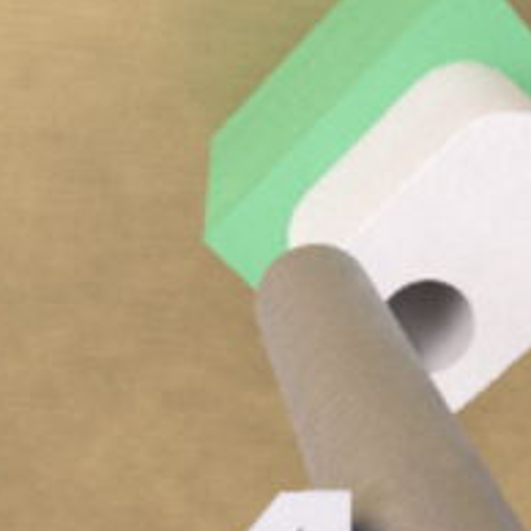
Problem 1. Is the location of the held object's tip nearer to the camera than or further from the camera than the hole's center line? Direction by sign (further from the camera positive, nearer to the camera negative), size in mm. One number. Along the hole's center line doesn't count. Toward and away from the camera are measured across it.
-19
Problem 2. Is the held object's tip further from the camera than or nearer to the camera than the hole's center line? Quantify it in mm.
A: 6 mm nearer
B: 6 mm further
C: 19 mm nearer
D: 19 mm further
C
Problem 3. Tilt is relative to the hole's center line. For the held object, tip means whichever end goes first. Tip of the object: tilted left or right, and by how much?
Left by 6°
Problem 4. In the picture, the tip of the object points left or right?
left
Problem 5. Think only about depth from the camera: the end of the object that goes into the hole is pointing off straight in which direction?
Toward the camera
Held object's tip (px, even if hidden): (313, 300)
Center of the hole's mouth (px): (425, 328)
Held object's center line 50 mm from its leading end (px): (411, 509)
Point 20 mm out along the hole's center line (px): (446, 382)
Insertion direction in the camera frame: [-0.07, -0.52, 0.85]
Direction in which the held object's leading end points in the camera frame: [-0.18, -0.53, 0.83]
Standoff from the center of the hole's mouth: 29 mm
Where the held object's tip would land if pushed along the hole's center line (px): (301, 228)
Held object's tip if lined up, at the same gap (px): (457, 412)
